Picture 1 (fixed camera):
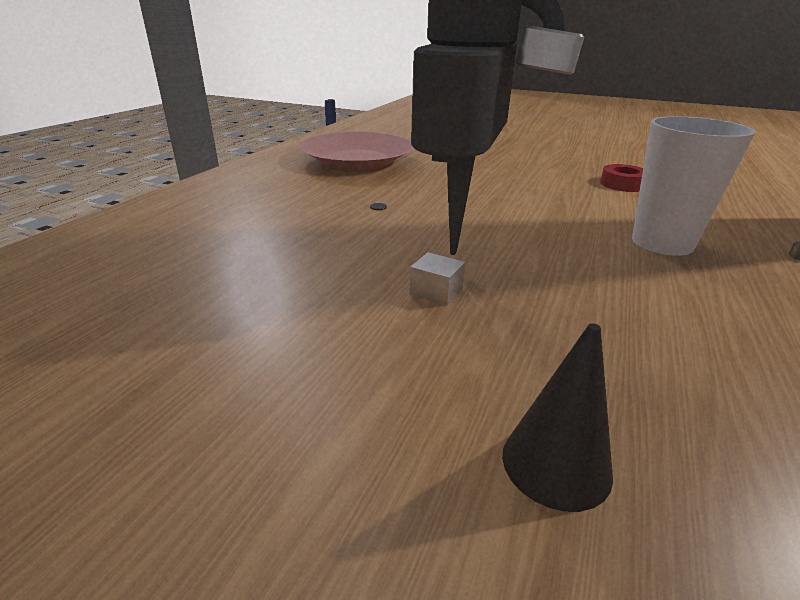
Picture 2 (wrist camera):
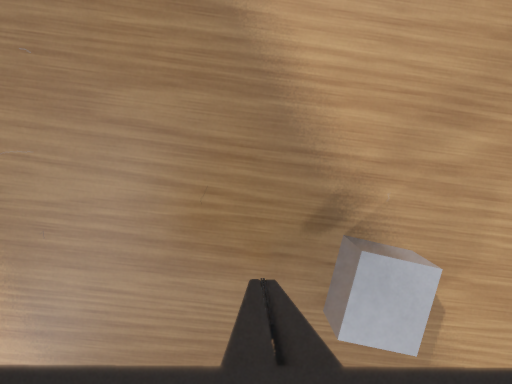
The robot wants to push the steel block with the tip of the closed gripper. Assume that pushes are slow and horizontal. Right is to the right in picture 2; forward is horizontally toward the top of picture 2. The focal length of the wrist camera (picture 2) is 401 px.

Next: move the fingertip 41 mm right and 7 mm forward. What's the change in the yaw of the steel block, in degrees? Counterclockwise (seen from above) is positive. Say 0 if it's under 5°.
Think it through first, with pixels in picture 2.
The push goes from (262, 283) to (372, 264).
In picture 2, it goes mostly right.
The center of mass is at (377, 291).
The push's line passes above the center of mass.
Pushing right, above the center of mass, turns it clockwise.
Answer: -33
